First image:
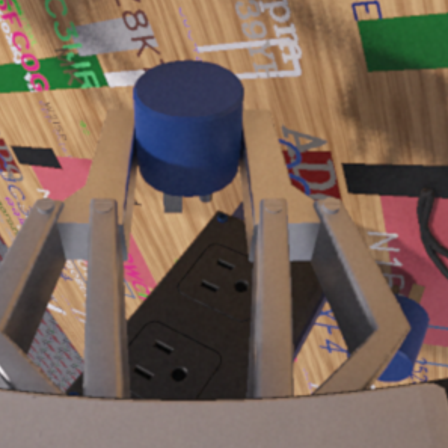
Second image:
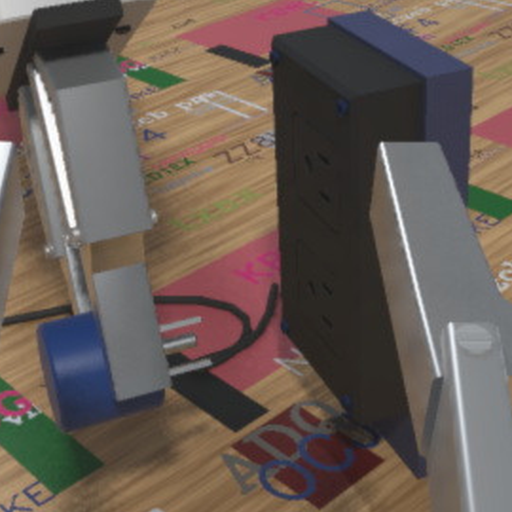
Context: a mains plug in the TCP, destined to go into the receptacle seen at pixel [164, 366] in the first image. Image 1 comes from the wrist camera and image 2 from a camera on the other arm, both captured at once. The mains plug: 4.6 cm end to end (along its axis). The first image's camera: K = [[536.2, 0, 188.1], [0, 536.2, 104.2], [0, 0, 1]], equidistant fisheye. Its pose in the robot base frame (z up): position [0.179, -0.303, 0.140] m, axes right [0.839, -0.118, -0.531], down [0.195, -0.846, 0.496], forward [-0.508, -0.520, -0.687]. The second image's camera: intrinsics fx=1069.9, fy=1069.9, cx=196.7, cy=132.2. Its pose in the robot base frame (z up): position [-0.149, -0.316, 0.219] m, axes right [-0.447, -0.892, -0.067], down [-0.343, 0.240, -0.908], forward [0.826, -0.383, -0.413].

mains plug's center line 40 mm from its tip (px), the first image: [188, 103]
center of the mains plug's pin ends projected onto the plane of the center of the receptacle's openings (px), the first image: [191, 278]
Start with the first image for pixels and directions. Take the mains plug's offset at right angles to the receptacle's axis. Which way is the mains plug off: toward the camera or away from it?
Away from the camera, 39 mm.
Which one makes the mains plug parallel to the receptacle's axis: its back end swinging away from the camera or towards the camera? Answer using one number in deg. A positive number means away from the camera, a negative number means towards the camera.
+1
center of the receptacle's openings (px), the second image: [316, 172]
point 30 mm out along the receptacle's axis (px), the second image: [225, 193]
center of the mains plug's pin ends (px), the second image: [200, 339]
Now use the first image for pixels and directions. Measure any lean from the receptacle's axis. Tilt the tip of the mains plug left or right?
Right
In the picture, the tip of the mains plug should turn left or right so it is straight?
right
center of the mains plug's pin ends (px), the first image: [188, 198]
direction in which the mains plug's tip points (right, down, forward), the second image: [0.94, -0.19, 0.26]
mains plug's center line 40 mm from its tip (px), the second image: [69, 373]
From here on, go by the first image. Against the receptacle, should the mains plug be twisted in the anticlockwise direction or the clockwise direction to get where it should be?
clockwise
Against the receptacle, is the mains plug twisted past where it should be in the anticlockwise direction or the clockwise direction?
anticlockwise
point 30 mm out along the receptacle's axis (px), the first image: [158, 323]
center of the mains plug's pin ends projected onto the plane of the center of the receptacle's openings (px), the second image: [337, 301]
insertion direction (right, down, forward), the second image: [0.93, -0.20, 0.29]
